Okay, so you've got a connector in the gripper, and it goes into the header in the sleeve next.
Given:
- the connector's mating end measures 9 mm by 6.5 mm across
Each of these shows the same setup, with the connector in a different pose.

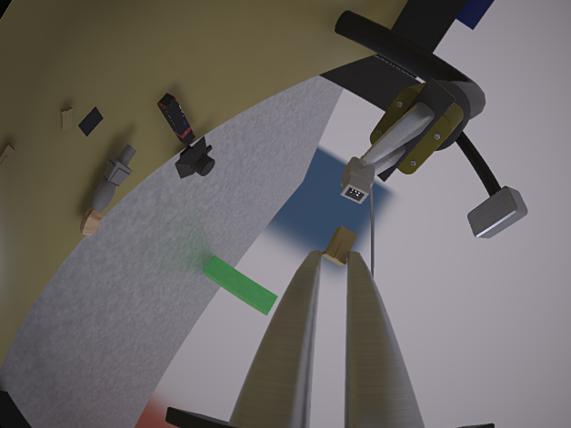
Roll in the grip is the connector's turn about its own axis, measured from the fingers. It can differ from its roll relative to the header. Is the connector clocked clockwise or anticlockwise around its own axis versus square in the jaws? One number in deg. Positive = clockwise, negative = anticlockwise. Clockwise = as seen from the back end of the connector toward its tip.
26.6
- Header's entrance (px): (354, 194)
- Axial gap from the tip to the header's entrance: 25.2 mm

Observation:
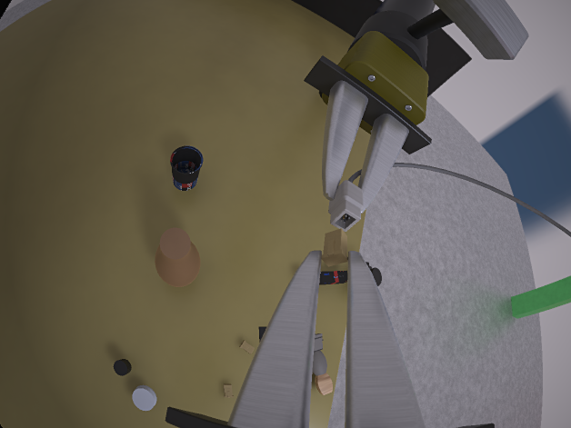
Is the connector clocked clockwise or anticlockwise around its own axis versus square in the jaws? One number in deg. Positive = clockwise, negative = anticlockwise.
-25.6
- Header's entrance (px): (345, 221)
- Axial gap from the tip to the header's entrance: 6.2 mm

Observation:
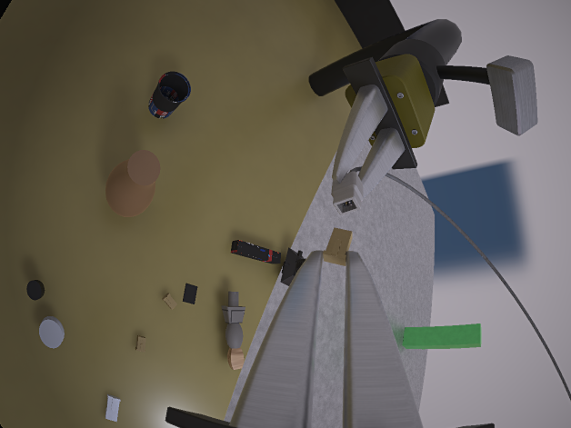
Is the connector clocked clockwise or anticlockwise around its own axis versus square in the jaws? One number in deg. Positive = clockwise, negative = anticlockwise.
-0.3
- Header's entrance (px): (347, 206)
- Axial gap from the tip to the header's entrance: 21.0 mm

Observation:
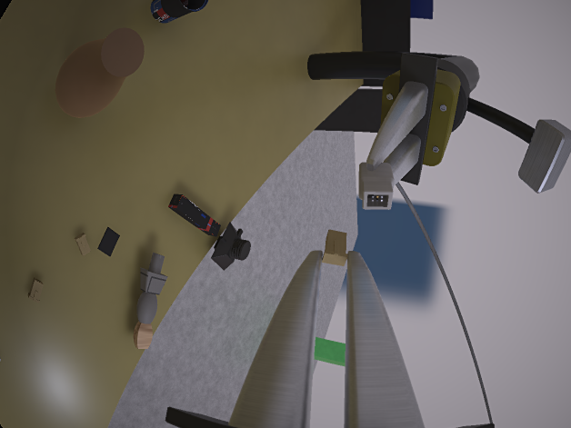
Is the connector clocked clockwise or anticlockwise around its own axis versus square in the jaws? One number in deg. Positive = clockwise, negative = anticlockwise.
14.6
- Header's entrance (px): (377, 200)
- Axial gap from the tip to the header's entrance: 0.2 mm

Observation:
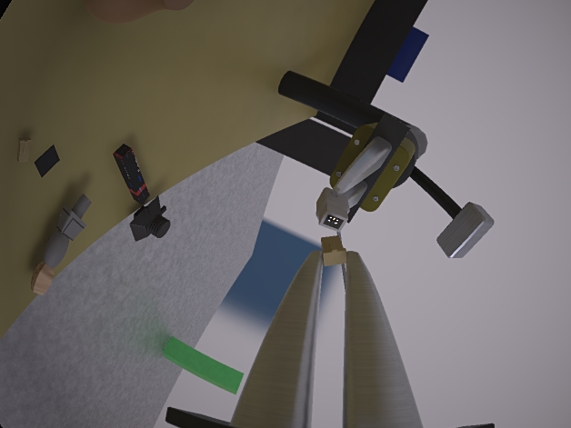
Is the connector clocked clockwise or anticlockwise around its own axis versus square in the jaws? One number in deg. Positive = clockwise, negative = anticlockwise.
-2.3
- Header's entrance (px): (333, 222)
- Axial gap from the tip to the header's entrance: 10.8 mm

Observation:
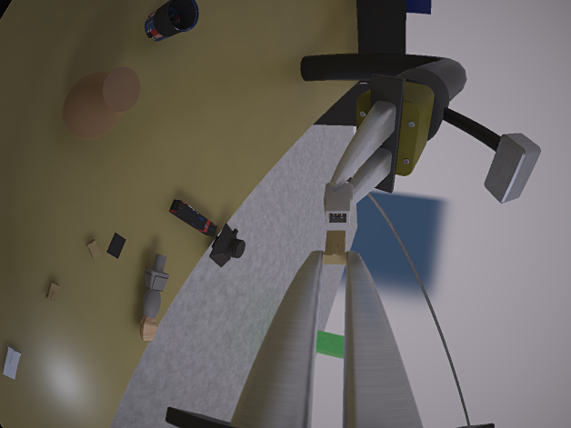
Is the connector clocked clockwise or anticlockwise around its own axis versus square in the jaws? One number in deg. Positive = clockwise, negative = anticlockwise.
0.0
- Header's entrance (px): (337, 218)
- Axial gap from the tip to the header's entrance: 11.8 mm

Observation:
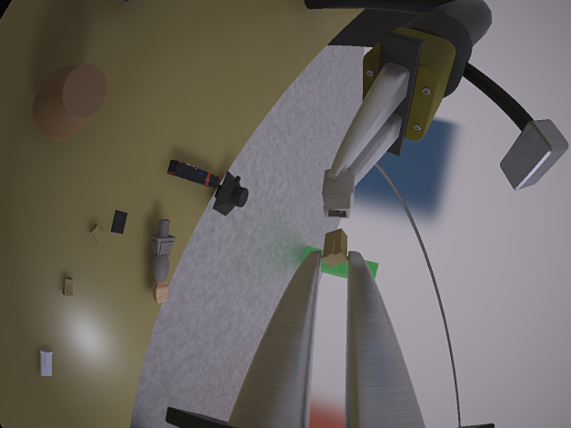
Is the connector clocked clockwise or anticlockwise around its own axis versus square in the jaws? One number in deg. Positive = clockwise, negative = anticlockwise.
-26.2
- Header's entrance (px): (336, 213)
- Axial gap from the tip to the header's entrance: 9.4 mm

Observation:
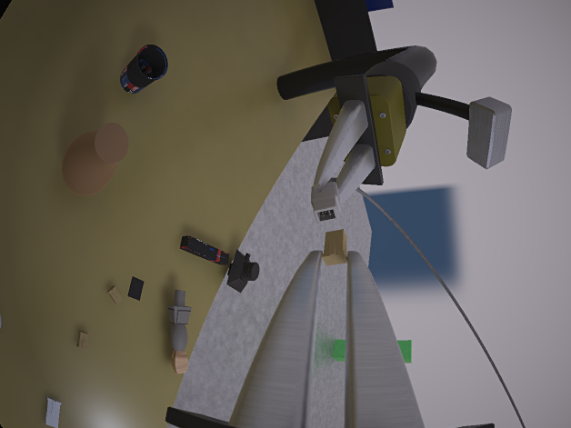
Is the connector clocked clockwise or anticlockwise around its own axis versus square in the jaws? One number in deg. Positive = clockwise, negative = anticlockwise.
-15.5
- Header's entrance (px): (326, 215)
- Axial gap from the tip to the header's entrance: 19.3 mm
